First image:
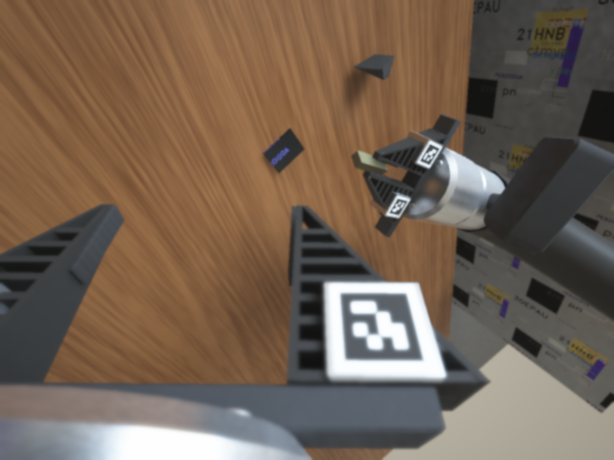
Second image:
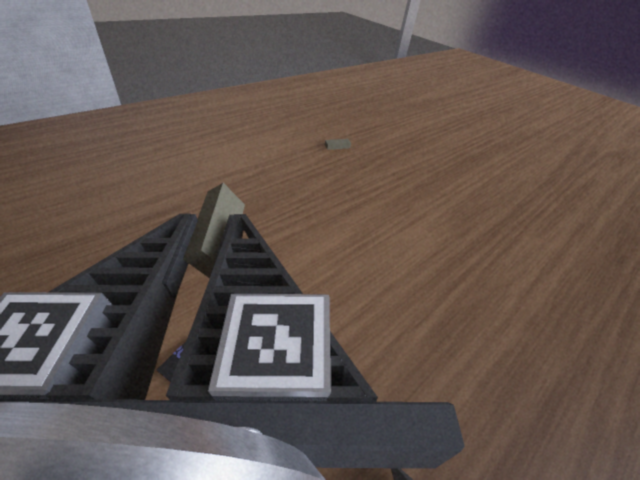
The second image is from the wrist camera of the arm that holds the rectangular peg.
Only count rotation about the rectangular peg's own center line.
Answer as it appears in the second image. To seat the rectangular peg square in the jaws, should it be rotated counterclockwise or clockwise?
Clockwise
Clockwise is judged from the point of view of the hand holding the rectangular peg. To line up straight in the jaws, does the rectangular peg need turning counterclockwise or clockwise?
Clockwise
